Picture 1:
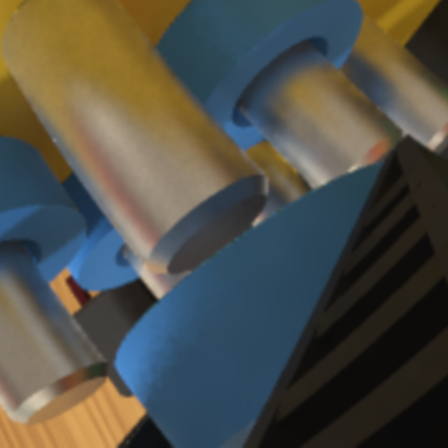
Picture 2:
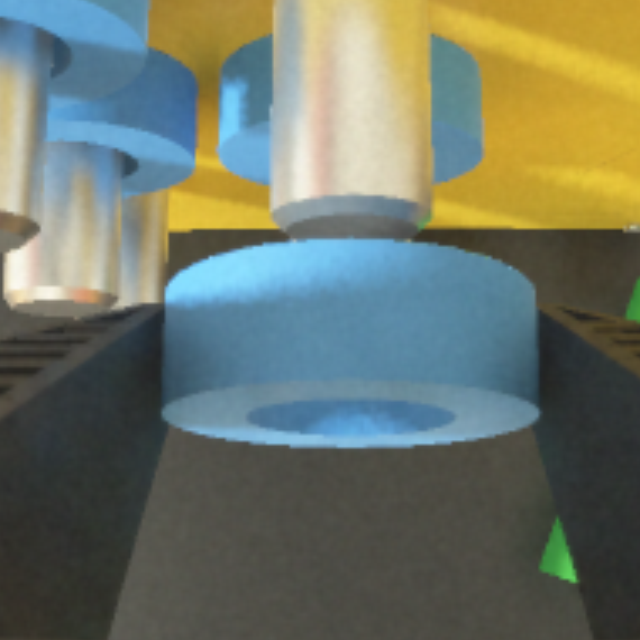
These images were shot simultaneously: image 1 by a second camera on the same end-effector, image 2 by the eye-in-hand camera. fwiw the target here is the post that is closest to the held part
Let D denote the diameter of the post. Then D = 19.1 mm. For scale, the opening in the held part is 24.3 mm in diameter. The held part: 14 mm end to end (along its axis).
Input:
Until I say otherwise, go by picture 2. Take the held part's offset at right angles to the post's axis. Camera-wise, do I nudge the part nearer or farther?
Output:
nearer

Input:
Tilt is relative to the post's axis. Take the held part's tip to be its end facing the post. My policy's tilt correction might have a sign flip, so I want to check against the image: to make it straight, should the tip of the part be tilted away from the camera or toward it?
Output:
The tip should be tilted toward the camera.

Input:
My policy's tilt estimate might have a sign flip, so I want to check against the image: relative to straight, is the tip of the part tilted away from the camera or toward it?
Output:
The tip is tilted away from the camera.

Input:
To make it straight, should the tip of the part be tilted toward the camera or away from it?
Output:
The tip should be tilted 5° toward the camera.
